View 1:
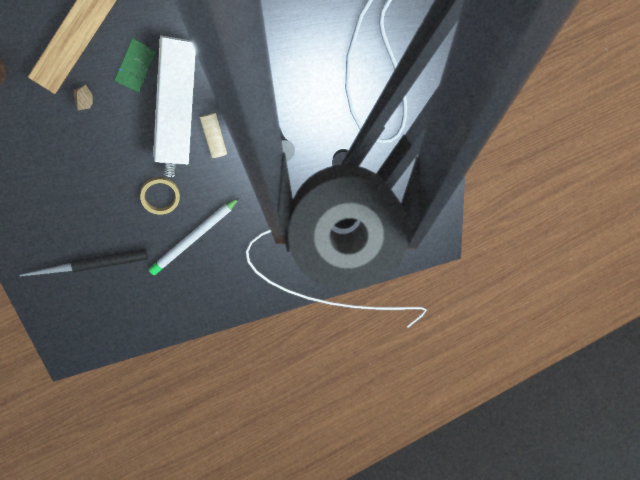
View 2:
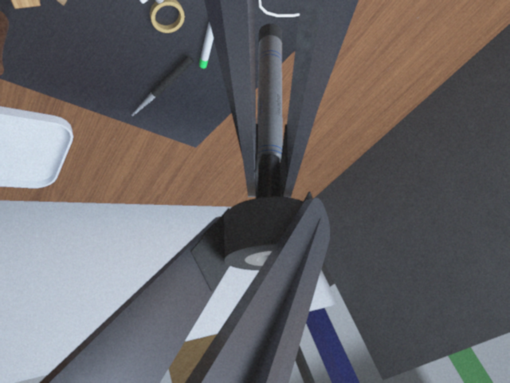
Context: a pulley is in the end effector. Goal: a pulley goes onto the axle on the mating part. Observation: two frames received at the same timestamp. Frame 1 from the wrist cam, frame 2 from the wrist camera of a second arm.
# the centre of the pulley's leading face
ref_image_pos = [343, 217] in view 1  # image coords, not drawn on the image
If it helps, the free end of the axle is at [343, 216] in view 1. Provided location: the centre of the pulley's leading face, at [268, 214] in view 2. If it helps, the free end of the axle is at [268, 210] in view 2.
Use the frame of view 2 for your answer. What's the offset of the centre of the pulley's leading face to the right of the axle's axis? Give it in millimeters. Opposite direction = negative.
-0.1
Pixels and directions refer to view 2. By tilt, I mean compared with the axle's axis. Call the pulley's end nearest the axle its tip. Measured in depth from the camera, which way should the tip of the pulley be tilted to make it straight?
Toward the camera
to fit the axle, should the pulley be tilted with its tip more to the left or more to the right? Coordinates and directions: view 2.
right
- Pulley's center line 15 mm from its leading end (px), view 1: [348, 233]
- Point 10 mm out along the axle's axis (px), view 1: [343, 226]
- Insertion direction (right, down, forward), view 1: [0.06, -0.34, 0.94]
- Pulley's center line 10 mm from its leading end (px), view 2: [270, 238]
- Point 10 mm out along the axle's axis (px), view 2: [268, 234]
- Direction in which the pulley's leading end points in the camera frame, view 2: [-0.04, -0.89, 0.45]
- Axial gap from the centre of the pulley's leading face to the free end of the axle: 1.8 mm
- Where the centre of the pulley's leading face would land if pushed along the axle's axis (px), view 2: [268, 210]
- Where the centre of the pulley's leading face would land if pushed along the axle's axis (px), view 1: [343, 215]
